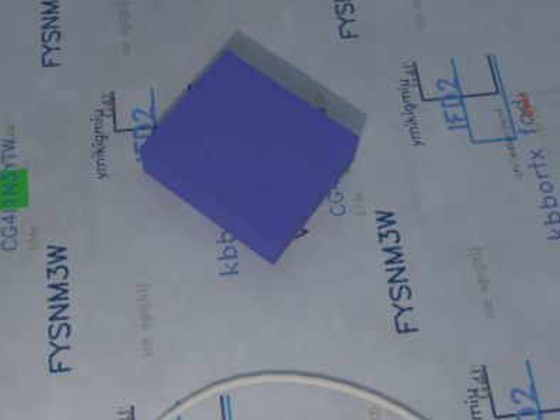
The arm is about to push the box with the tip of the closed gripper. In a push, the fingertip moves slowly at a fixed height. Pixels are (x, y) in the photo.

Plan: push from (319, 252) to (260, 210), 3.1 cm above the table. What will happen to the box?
It slides, and turns clockwise by about 15° (seen from above).
